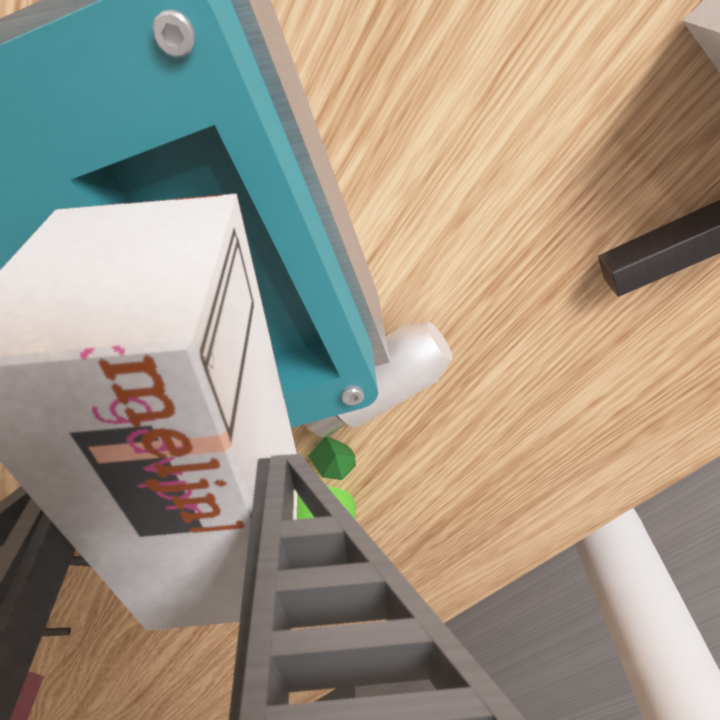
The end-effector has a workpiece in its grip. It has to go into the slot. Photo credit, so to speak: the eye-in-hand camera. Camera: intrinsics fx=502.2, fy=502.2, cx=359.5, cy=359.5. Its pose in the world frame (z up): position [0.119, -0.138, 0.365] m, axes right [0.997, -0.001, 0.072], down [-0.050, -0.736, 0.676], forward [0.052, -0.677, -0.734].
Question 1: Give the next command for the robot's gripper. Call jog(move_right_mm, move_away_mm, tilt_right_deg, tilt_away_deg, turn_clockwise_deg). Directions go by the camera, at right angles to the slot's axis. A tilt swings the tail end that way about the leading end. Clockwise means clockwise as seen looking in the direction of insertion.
jog(1.6, -0.3, 1, 1, -14)

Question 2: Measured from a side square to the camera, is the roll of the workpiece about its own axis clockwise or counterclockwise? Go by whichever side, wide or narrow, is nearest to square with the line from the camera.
counterclockwise

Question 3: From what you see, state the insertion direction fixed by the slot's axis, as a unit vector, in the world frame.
[0.00, 0.00, -1.00]

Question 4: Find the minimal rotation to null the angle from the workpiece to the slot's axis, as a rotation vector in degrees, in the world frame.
[2, 1, 0]

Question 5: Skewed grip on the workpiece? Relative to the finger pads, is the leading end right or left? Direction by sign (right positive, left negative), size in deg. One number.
0

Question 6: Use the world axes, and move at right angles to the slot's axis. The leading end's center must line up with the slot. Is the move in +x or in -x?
+x

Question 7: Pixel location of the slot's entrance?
[229, 296]

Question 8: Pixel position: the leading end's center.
[204, 361]

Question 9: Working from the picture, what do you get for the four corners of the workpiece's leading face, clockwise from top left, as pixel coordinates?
[64, 211], [233, 197], [295, 457], [186, 467]

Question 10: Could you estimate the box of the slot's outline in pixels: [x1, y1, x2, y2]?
[70, 124, 340, 406]

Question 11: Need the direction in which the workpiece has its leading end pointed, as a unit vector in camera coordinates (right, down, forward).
[-0.06, -0.66, 0.75]

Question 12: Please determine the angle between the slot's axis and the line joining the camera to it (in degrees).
36°

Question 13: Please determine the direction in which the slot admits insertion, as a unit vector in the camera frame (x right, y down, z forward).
[-0.07, -0.68, 0.73]

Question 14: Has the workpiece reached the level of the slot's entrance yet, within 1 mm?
no

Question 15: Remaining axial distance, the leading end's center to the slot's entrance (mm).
17.1 mm

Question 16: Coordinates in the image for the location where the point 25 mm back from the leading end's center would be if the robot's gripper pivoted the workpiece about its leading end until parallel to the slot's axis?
[170, 509]

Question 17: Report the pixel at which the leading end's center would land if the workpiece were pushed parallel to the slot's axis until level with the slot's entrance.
[219, 295]

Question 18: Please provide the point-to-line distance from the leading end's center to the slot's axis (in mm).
1.6 mm
